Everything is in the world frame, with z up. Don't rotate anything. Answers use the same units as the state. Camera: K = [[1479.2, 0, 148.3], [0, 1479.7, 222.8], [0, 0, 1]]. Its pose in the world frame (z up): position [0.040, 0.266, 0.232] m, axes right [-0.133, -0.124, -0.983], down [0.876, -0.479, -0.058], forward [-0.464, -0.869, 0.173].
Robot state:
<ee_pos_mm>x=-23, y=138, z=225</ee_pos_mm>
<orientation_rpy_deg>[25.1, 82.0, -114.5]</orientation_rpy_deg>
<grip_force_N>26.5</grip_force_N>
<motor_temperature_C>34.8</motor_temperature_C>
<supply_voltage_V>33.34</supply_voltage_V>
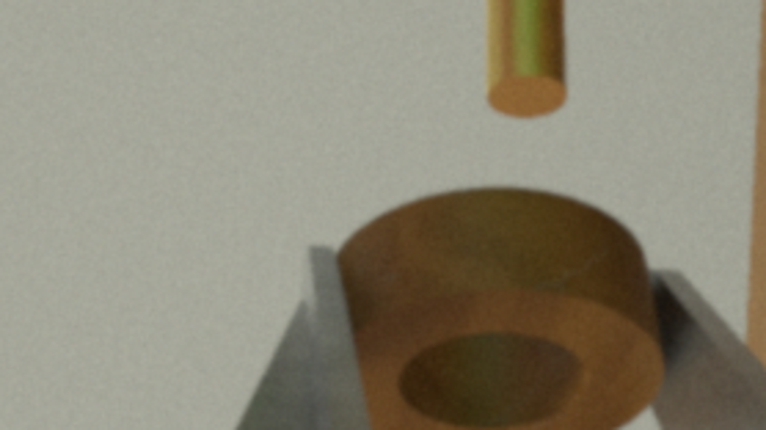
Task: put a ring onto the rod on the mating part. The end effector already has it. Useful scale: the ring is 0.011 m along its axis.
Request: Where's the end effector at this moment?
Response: x=-23, y=138, z=225
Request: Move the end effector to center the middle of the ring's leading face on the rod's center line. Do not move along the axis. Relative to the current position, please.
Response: x=0, y=-3, z=-4
